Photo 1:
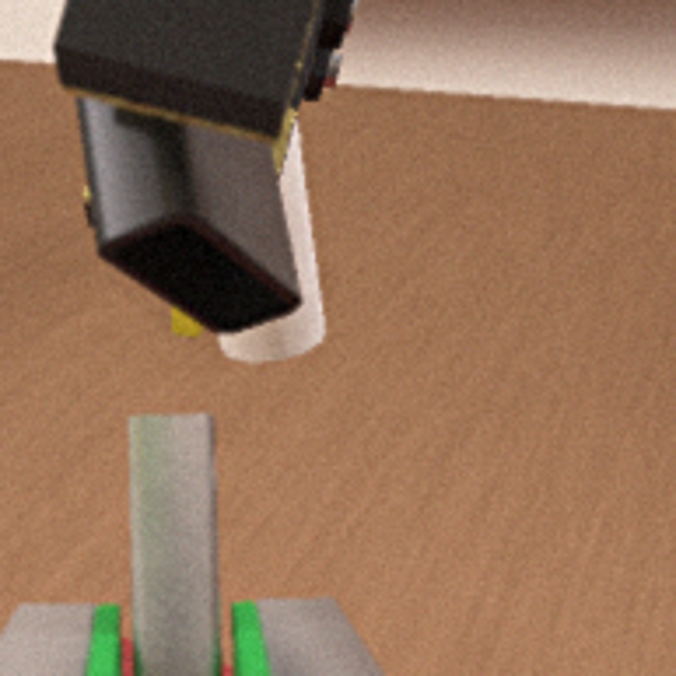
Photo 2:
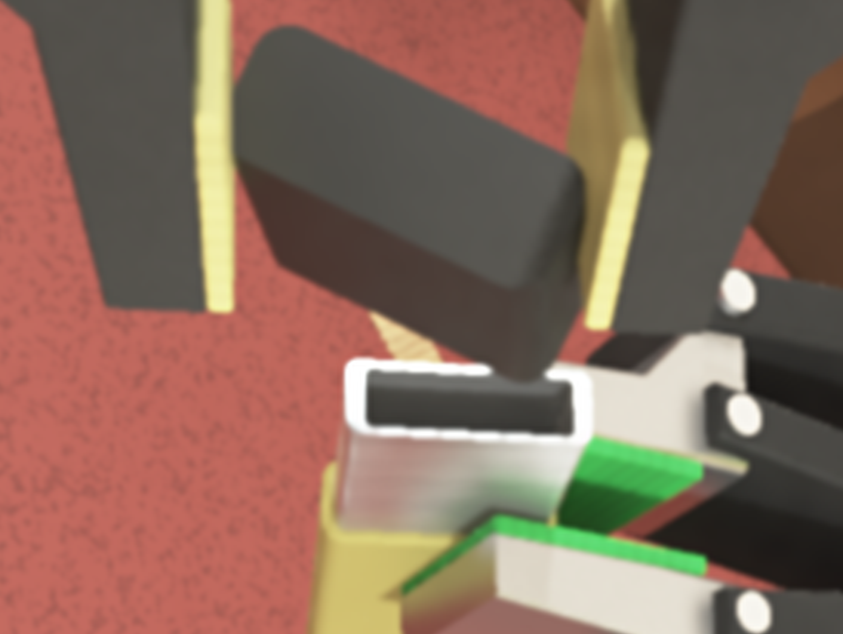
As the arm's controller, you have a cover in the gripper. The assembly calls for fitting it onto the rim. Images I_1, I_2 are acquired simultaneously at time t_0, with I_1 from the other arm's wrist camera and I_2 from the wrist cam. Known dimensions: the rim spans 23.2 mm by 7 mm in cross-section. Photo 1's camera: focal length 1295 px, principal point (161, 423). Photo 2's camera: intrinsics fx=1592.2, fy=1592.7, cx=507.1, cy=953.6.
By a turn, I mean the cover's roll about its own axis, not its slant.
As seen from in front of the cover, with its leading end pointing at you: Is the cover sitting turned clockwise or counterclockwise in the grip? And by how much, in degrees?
counterclockwise, 27.2 degrees
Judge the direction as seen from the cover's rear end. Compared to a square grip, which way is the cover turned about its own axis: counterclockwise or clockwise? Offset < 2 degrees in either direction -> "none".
clockwise
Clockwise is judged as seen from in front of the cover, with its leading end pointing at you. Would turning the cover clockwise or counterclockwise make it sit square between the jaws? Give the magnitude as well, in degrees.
clockwise, 27.2 degrees
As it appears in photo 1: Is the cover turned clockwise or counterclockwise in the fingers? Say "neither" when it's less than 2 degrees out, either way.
counterclockwise
